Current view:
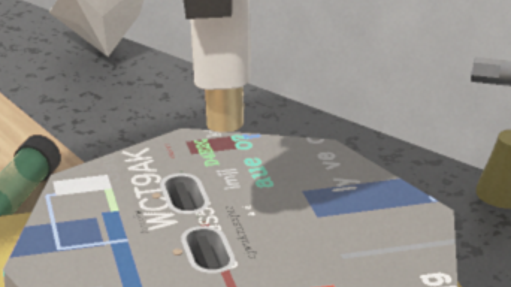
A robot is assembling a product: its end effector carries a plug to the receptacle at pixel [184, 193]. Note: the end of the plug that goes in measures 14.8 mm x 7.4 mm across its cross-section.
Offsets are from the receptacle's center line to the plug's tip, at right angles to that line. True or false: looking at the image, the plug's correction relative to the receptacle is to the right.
False
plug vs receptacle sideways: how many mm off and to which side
9 mm, right
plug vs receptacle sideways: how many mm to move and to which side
9 mm, left
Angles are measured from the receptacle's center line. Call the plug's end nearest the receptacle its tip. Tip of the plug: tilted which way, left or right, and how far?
4° to the right
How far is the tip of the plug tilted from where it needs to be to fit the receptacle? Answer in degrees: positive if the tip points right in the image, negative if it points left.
+4°
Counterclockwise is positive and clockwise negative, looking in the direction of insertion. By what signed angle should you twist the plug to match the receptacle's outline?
+17°
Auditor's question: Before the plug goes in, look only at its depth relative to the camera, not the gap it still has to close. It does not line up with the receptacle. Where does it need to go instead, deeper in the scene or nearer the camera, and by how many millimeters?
Deeper in the scene, 10 mm
